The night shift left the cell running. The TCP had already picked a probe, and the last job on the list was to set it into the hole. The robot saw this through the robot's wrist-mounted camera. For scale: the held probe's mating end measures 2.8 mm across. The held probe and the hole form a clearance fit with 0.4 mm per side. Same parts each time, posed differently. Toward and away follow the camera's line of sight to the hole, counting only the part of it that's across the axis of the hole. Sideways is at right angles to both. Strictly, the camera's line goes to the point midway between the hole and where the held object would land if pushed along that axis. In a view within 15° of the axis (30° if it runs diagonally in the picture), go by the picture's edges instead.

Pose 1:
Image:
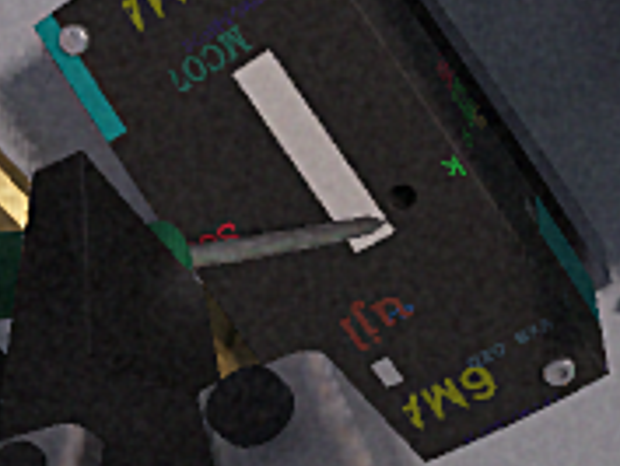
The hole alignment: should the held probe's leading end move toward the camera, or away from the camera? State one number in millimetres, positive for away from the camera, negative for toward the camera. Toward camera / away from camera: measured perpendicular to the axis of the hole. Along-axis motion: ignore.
-3.8
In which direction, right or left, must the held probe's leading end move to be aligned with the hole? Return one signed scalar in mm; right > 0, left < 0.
0.9

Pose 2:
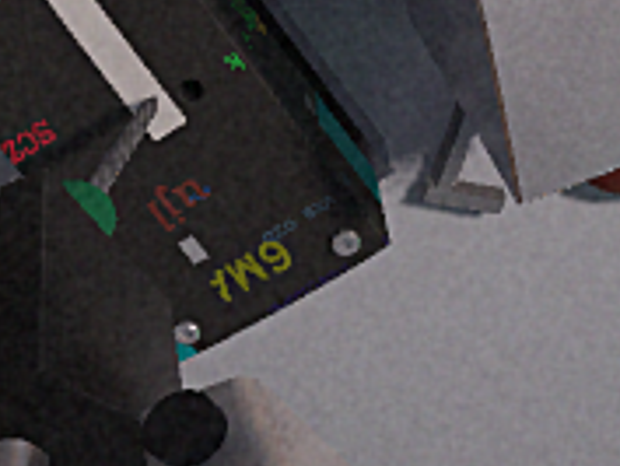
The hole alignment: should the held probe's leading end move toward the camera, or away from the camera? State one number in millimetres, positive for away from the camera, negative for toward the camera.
-1.8
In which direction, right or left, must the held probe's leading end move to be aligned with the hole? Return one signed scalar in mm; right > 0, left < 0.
4.7

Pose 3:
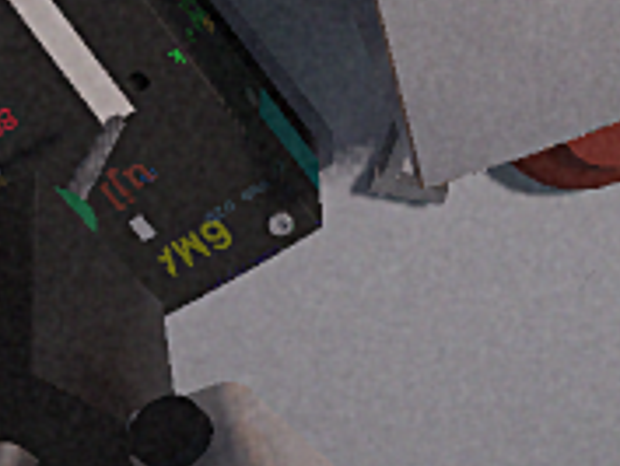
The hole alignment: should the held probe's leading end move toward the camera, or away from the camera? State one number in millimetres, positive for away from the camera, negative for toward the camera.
0.0
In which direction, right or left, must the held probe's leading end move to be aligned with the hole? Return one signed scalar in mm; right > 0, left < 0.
0.0

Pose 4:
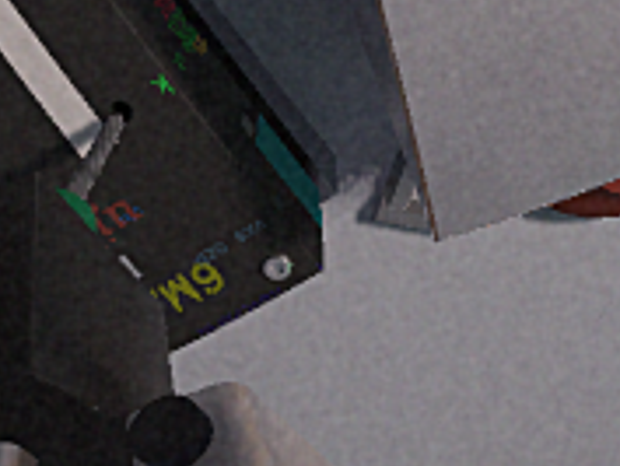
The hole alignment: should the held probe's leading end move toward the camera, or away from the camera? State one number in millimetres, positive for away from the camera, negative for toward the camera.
0.2
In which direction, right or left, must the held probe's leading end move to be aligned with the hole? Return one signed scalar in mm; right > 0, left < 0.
-0.1

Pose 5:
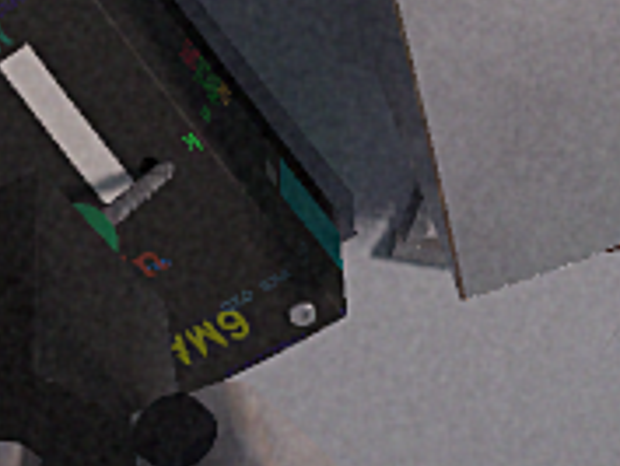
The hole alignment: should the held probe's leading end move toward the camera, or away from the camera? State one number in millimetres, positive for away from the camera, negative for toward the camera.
3.2
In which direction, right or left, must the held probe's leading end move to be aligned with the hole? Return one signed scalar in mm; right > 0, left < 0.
-3.1
